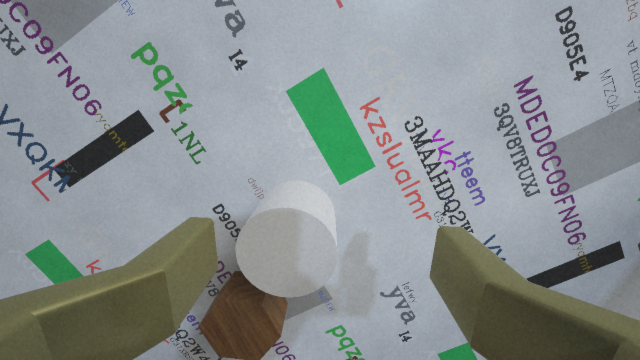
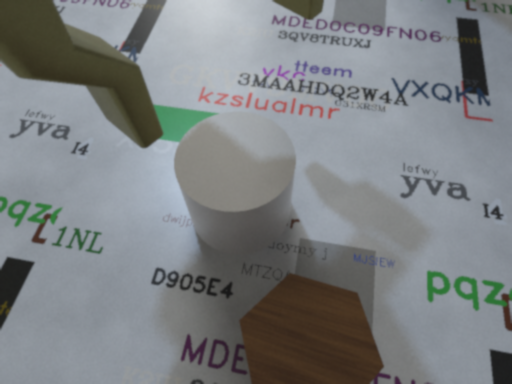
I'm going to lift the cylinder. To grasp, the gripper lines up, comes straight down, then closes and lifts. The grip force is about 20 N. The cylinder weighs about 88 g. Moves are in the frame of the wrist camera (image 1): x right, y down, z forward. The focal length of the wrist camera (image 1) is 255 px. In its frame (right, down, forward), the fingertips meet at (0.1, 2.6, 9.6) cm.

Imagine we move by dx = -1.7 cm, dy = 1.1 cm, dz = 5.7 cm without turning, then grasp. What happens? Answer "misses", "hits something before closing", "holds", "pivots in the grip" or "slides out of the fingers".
holds
